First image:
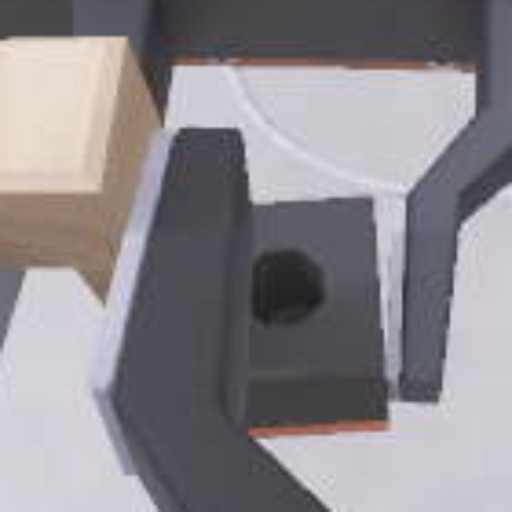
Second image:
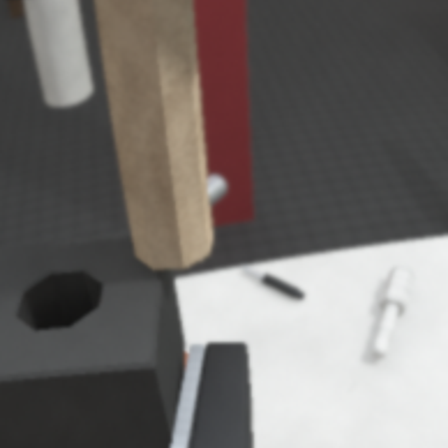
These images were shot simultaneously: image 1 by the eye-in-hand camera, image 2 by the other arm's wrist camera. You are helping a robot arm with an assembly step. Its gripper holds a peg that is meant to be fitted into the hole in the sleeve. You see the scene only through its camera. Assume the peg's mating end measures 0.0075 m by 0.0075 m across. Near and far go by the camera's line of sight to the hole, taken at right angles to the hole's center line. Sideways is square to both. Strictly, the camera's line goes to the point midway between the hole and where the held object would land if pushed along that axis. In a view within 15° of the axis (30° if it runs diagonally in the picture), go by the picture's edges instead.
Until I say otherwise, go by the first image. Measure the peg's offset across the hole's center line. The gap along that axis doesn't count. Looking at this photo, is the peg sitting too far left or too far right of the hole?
It's sitting too far left.

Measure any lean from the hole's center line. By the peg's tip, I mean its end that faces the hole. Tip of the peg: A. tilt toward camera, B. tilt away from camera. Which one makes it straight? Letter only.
A

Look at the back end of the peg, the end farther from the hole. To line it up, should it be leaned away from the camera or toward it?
Away

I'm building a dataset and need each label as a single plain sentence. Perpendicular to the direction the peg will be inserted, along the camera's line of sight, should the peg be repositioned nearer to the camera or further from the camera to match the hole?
It should be repositioned further from the camera.
